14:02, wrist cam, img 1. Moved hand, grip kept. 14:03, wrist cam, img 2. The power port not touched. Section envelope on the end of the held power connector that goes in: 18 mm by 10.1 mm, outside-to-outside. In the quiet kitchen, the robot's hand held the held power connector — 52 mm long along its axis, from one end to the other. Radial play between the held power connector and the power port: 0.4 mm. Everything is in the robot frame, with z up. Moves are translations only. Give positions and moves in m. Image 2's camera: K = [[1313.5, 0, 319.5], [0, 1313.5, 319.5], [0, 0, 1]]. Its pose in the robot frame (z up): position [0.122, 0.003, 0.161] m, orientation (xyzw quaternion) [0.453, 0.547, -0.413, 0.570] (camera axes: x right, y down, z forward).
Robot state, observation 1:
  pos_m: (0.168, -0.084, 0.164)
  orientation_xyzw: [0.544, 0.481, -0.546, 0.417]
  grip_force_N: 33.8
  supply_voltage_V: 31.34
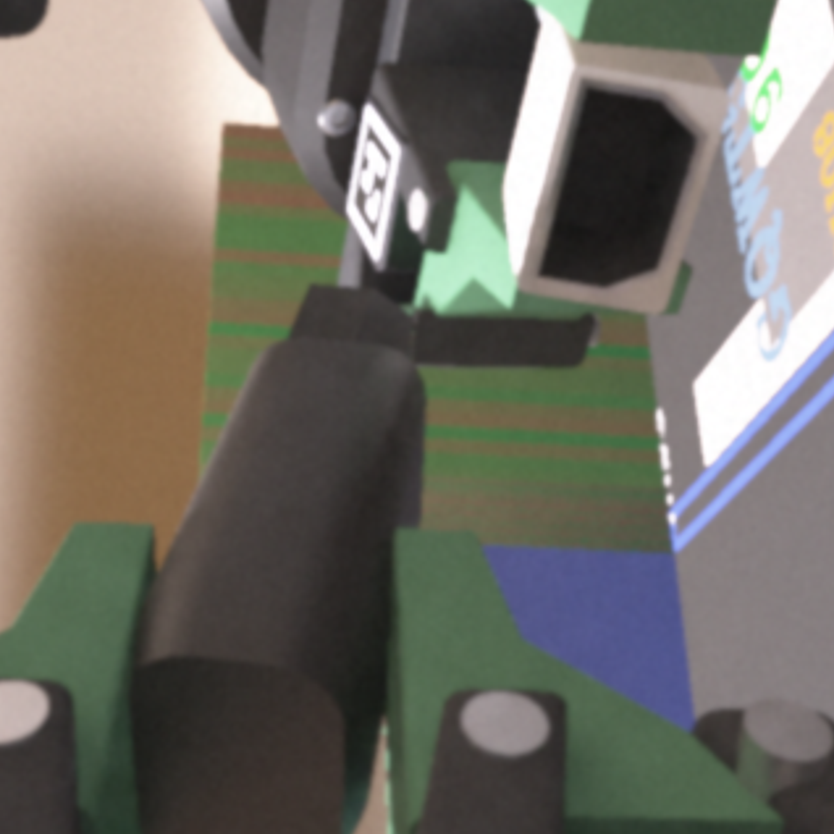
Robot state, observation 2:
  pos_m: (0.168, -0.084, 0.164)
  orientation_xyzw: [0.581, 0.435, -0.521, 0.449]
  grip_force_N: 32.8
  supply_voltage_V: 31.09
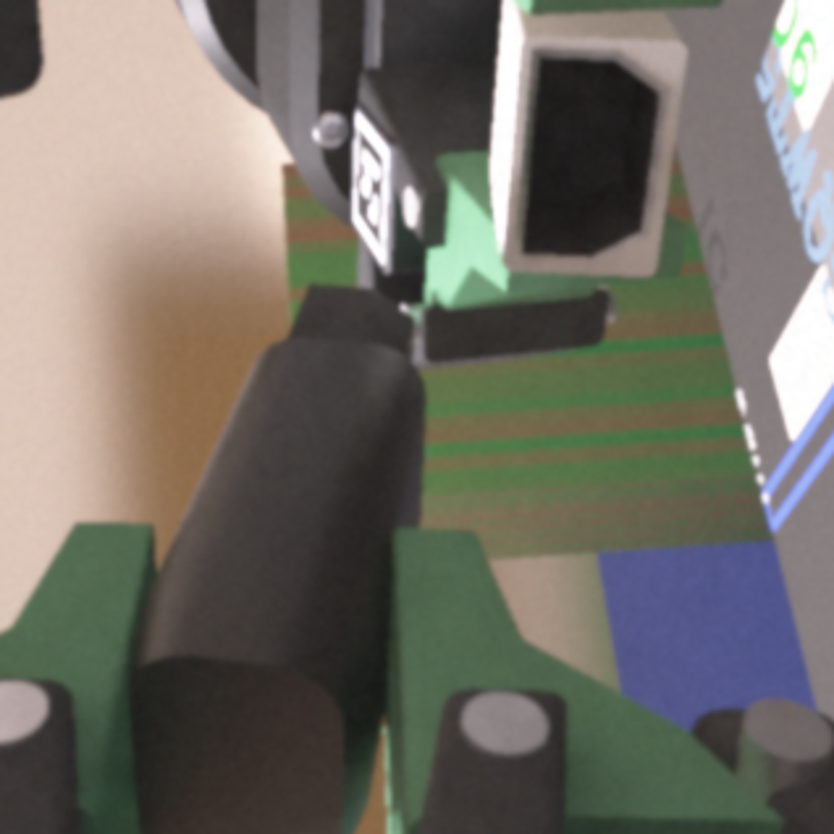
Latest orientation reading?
[0.581, 0.435, -0.521, 0.449]
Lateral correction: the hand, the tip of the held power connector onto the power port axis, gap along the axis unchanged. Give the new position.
(0.149, -0.077, 0.143)
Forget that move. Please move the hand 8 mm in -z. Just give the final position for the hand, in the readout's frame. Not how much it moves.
(0.168, -0.084, 0.156)
